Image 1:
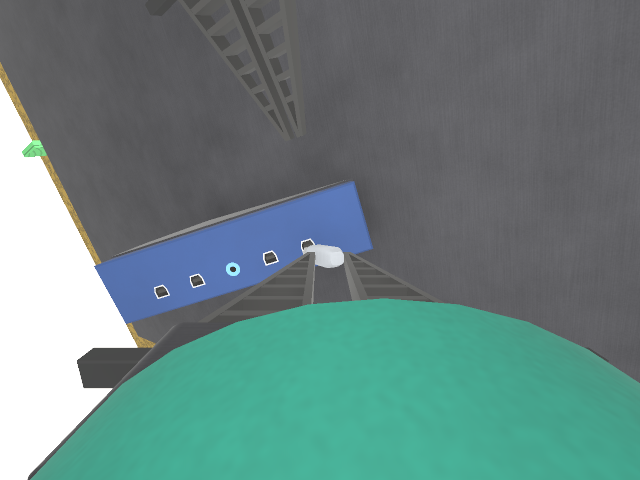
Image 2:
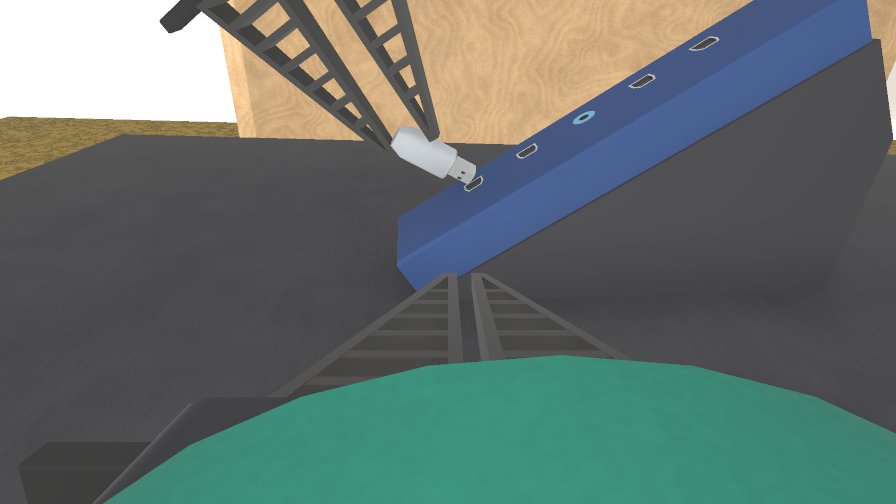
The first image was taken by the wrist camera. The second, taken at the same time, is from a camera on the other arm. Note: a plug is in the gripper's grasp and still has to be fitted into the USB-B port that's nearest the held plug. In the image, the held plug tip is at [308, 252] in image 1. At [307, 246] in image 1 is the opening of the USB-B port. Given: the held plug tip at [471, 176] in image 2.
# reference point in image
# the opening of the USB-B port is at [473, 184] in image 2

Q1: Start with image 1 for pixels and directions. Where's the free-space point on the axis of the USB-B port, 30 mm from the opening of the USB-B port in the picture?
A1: [305, 259]
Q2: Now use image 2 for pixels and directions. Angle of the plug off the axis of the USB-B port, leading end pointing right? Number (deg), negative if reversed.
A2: 29
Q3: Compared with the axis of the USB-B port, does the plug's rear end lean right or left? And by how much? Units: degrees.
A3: Left, 29 degrees
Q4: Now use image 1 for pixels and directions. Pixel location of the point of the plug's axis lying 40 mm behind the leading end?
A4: [337, 258]
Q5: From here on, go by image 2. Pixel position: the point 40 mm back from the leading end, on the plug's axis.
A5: [396, 136]
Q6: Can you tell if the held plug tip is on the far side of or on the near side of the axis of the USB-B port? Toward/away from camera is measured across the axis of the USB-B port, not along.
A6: Far side
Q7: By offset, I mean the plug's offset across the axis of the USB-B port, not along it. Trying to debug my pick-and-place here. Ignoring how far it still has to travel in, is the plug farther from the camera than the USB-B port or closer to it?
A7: Farther
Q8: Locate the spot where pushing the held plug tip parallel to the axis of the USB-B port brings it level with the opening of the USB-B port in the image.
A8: [474, 180]
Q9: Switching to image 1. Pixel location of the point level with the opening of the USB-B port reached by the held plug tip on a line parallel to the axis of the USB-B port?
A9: [308, 251]
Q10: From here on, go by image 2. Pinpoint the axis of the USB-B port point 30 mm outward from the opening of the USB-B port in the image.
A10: [440, 130]
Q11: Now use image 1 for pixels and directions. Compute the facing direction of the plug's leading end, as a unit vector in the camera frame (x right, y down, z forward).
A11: [-0.45, -0.05, 0.89]
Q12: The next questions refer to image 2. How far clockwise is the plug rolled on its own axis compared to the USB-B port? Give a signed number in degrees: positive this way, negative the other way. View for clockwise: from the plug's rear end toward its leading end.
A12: 18
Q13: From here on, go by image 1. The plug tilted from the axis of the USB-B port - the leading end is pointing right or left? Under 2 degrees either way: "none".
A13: Left
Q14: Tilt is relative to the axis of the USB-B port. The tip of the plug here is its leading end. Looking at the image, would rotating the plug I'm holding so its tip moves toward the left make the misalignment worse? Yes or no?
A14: Yes
